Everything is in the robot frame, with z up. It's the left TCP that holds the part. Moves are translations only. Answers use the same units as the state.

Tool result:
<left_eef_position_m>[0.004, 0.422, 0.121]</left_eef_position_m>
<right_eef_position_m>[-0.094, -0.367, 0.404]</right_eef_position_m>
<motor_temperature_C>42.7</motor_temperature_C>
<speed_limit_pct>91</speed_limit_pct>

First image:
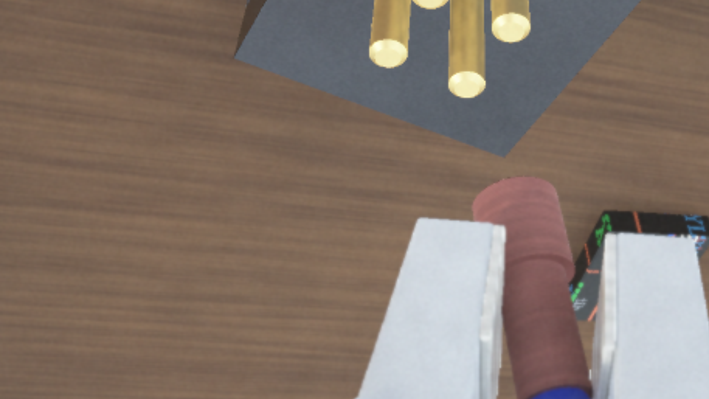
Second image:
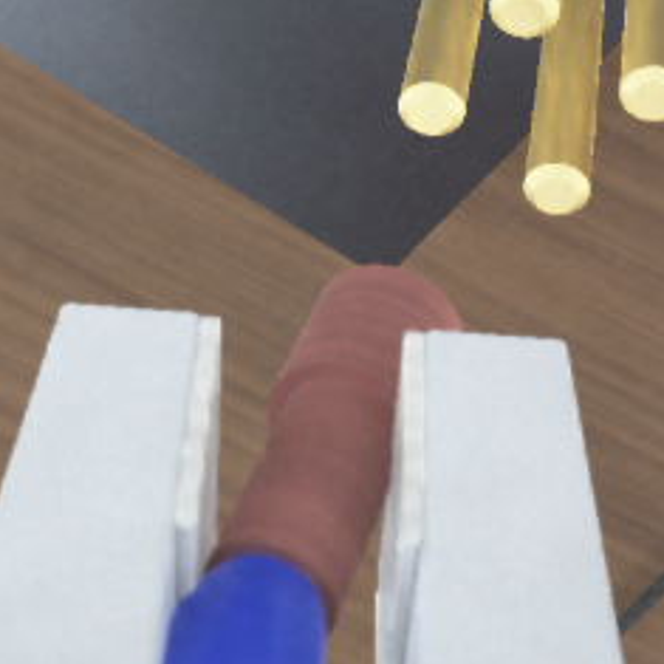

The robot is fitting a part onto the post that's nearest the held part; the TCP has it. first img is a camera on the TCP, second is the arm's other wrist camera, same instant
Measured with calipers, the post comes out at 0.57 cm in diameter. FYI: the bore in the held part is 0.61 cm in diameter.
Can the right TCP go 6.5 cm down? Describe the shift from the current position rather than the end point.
[0.000, 0.000, -0.065]
